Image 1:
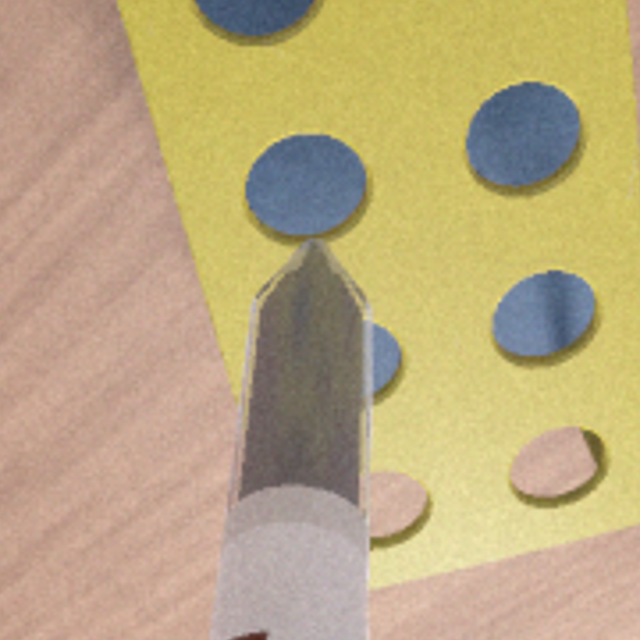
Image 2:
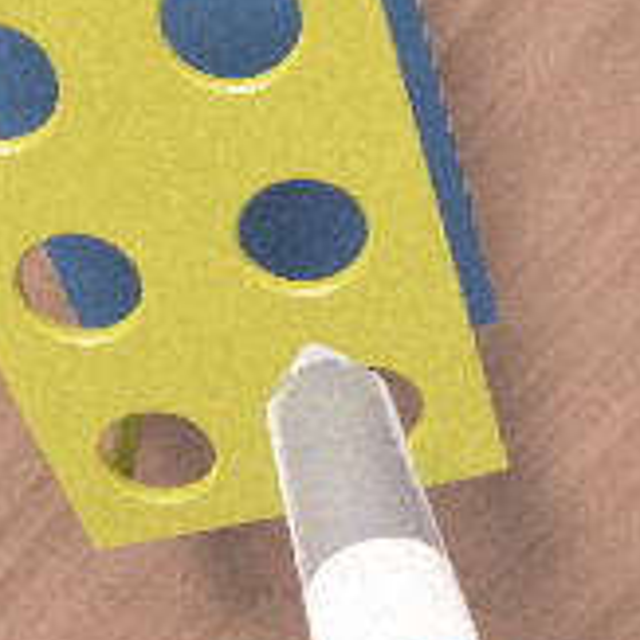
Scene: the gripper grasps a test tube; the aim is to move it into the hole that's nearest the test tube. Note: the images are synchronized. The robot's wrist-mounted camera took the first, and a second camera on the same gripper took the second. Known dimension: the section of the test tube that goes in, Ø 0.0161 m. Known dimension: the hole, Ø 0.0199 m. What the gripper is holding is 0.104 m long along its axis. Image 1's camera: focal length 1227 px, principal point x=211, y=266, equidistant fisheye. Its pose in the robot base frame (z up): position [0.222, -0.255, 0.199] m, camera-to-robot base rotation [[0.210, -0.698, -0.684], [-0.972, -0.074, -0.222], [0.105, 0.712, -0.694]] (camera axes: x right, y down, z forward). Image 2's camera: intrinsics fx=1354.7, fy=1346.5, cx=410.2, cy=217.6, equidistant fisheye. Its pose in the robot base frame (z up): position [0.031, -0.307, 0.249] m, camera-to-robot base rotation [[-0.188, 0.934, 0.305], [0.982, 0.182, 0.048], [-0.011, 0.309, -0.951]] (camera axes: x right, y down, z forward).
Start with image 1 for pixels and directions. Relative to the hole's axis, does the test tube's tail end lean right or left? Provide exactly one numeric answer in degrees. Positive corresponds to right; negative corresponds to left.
-10.0
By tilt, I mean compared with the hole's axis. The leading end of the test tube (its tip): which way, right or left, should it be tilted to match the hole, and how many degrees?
Left, 10.0°
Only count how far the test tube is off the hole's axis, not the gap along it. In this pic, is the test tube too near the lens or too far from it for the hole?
Too near
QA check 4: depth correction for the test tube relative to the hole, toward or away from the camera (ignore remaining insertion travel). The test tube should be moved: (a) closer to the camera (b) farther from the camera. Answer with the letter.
b
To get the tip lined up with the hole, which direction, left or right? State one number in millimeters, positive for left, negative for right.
-0.9
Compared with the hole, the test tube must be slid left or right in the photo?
Right
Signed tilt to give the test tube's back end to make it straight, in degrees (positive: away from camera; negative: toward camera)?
-4.5°
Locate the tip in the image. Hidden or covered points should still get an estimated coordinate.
x=315, y=249
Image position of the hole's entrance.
x=307, y=190
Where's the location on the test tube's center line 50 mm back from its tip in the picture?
x=297, y=523
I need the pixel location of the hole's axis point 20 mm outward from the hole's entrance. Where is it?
x=323, y=255
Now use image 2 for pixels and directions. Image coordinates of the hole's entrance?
x=303, y=238
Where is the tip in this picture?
x=314, y=356
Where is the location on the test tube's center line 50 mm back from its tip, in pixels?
x=379, y=589
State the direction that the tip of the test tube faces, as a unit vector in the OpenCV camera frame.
[-0.20, -0.41, 0.89]
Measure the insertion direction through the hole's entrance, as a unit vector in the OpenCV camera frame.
[-0.05, -0.53, 0.85]
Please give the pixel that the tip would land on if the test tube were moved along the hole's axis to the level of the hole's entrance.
x=316, y=258
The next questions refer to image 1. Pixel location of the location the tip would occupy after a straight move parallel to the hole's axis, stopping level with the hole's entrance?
x=296, y=170
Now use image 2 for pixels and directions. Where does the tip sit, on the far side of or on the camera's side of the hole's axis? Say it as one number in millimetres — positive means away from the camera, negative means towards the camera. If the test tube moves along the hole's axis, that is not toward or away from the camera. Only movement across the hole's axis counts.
3.6
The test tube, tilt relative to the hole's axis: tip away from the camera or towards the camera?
Away
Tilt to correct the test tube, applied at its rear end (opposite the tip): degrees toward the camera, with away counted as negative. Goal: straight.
-7.4°
